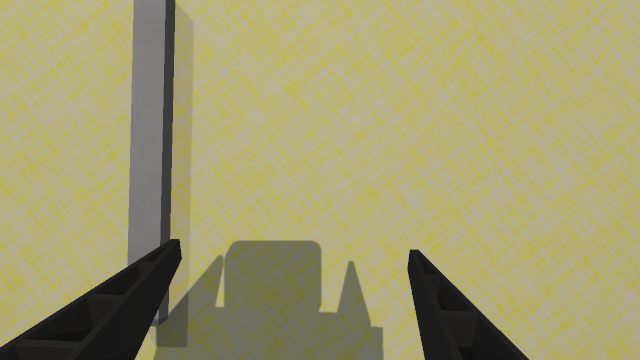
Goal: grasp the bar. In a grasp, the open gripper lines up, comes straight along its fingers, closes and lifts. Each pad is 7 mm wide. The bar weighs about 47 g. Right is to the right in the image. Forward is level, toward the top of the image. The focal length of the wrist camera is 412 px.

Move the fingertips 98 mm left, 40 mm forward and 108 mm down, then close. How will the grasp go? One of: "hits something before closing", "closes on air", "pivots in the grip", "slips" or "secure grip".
secure grip

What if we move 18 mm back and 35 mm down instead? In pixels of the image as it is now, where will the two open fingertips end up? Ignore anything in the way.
[211, 281] and [391, 290]

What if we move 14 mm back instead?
[180, 294] and [408, 304]

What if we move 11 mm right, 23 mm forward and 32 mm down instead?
[239, 176] and [421, 184]

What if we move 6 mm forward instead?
[179, 231] and [407, 240]
